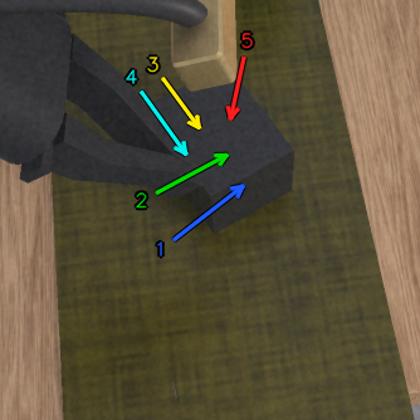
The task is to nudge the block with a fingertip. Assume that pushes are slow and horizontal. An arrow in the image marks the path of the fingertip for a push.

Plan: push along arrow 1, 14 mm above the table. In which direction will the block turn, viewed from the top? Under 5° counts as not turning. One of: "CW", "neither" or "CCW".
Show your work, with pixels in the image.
The push goes from (174, 239) to (242, 186).
In the image, it goes mostly right.
The center of mass is at (220, 148). Projected to the push's height, it's at (221, 157).
The push's line passes below the center of mass.
Pushing right, below the center of mass, turns it counterclockwise.
Answer: CCW
